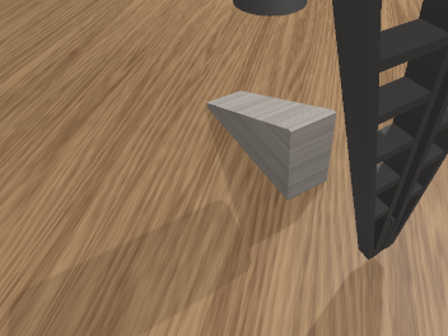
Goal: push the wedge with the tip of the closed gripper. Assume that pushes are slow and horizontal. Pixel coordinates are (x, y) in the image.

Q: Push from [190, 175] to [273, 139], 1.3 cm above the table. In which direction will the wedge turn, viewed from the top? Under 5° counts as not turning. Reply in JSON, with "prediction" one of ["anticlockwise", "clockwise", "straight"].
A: {"prediction": "anticlockwise"}
